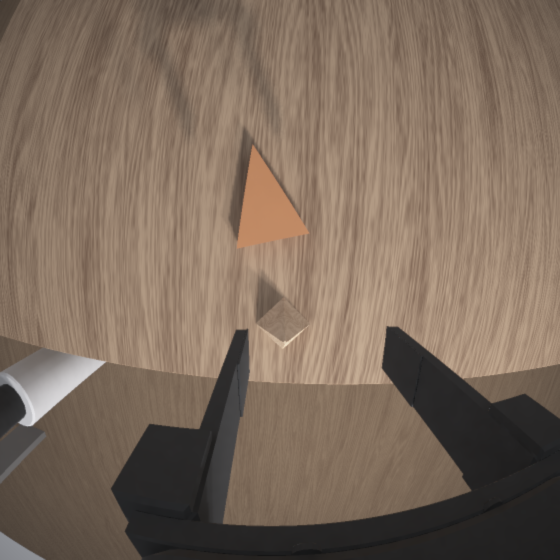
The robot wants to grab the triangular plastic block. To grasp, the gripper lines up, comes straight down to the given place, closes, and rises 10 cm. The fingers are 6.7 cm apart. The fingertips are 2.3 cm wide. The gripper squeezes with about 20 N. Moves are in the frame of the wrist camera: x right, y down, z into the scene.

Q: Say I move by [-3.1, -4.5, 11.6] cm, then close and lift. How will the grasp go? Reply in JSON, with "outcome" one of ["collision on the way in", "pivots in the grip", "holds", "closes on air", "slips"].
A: {"outcome": "closes on air"}
